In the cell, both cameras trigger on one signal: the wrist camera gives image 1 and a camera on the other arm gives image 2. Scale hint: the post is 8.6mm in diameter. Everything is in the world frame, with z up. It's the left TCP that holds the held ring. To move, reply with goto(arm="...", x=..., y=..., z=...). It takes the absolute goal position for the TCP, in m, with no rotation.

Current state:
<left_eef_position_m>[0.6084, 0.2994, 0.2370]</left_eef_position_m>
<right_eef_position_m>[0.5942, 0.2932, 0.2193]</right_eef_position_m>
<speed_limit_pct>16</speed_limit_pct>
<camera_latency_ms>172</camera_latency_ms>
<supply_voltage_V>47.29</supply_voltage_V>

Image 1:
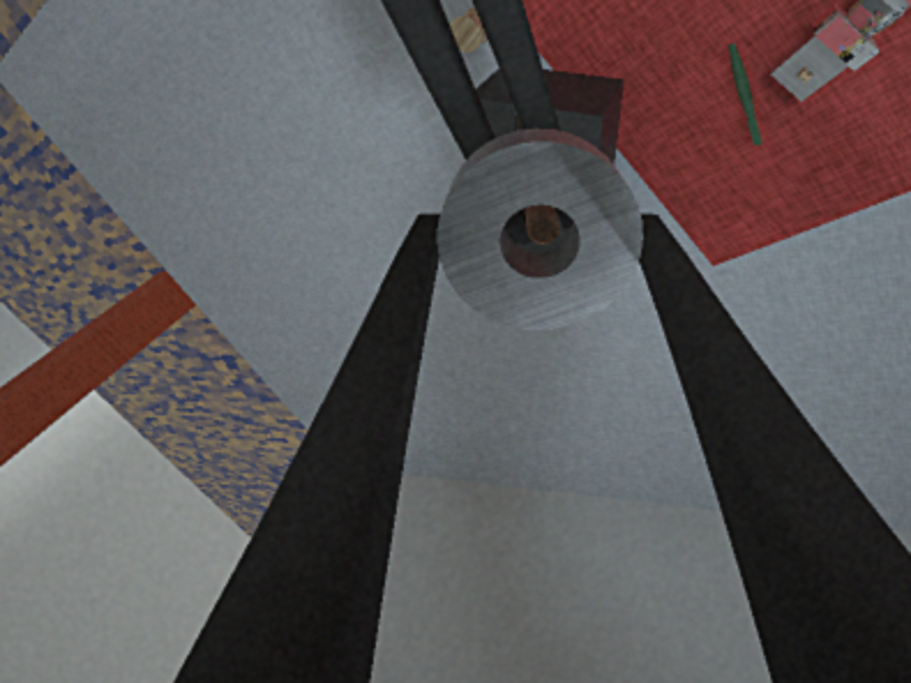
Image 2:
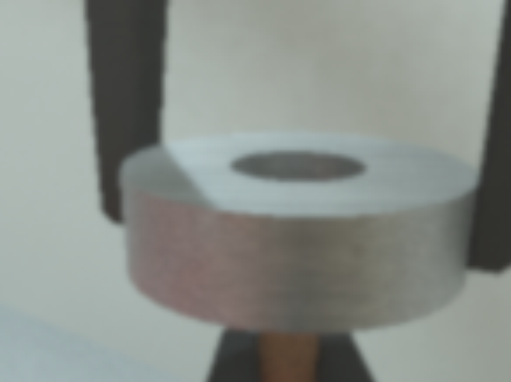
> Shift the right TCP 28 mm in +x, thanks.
goto(arm="right", x=0.6222, y=0.2932, z=0.2193)

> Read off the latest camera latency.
172 ms
